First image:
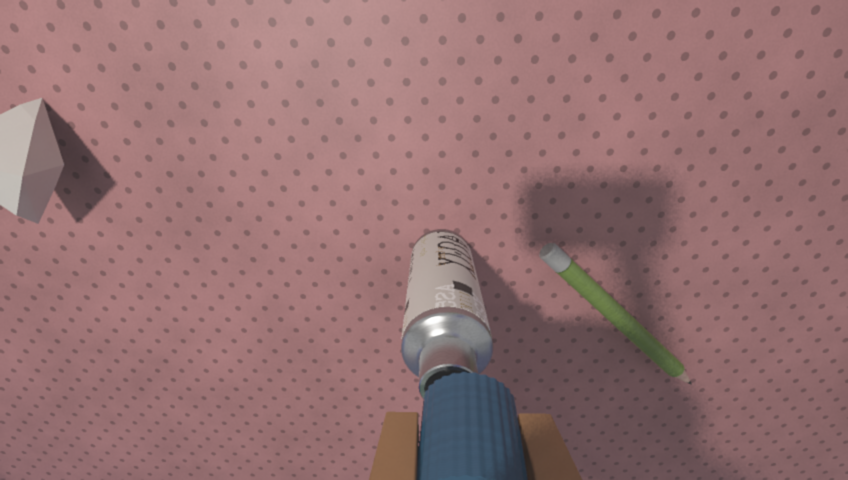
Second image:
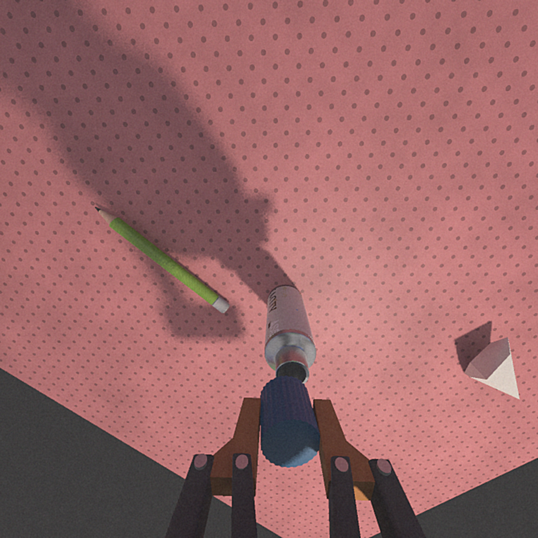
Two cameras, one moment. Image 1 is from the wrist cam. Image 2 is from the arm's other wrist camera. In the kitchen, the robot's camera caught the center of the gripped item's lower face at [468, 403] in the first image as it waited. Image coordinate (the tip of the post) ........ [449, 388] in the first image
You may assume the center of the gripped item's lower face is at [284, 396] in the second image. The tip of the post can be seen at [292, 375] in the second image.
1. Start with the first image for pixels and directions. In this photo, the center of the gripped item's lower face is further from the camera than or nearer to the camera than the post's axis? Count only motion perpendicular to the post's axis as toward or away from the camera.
Nearer
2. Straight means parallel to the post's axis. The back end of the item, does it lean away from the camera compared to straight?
Yes
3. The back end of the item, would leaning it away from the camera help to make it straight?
No
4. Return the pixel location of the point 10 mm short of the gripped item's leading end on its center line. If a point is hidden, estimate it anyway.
[469, 438]
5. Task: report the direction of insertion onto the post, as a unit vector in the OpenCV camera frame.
[0.02, -0.40, 0.92]
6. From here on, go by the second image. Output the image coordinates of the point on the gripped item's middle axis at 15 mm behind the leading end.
[287, 421]
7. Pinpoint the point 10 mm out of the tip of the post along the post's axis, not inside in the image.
[293, 389]
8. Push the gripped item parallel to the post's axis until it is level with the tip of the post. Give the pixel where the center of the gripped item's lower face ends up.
[283, 381]
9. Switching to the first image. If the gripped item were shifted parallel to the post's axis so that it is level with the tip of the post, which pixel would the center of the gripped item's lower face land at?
[465, 377]
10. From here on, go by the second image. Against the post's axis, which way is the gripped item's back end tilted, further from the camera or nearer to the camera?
Nearer
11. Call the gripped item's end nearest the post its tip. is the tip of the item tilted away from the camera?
yes
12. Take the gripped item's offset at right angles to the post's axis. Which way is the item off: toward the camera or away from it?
Away from the camera, 4.4 mm.
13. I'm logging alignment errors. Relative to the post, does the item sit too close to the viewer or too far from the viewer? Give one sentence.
It sits too far from the viewer.
